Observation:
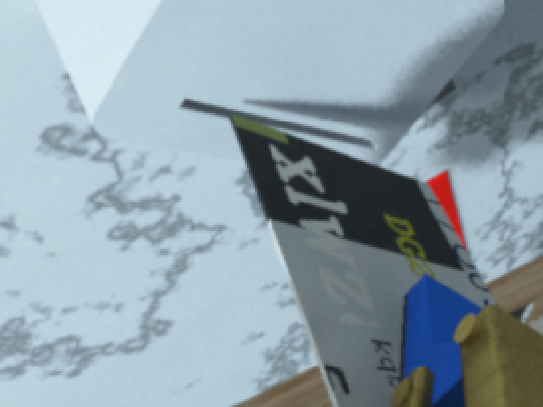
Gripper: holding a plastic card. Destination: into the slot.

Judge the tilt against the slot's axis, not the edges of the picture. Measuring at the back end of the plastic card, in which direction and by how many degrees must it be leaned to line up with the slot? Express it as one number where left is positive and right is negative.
-6°

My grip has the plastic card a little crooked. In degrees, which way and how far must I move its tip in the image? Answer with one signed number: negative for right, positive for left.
6°

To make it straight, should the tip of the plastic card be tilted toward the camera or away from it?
The tip should be tilted 10° toward the camera.

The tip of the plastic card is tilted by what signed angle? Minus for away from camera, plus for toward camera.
-10°

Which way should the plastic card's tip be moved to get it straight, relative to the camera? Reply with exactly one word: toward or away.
toward

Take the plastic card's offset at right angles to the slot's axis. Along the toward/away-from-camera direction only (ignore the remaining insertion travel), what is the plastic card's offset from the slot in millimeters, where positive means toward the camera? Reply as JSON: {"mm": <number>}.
{"mm": -3}

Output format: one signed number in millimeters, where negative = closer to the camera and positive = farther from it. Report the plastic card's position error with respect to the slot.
3

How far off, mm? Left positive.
-6 mm

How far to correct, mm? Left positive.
6 mm

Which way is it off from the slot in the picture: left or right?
Right
